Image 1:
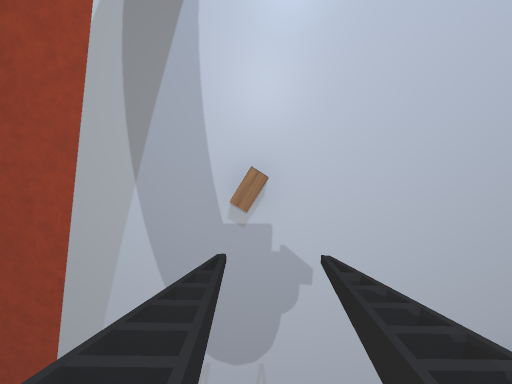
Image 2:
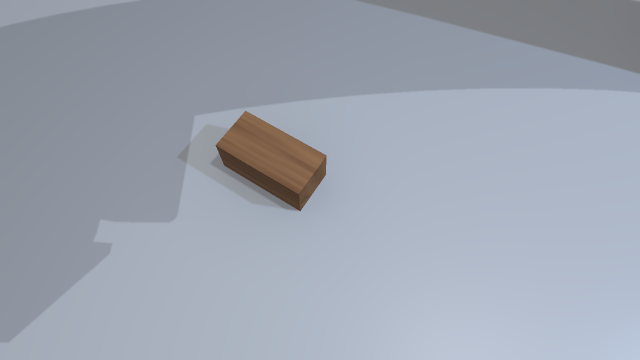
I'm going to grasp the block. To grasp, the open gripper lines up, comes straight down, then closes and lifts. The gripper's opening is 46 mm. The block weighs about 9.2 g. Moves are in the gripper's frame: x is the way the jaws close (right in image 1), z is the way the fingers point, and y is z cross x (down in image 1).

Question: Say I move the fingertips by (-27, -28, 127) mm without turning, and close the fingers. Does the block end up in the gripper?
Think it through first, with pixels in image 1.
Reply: Open fingertips: (216, 175) and (260, 176)
Their height above the table: 7 mm
Way in: a finger hits the block at (265, 175).
Answer: No.

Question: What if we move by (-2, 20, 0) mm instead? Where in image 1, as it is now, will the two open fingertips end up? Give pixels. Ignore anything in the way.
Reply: (222, 294) and (314, 296)

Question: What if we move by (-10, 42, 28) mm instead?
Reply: (216, 299) and (288, 300)

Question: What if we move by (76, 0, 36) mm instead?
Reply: (350, 233) and (420, 234)

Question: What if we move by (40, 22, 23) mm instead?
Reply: (296, 274) and (372, 275)
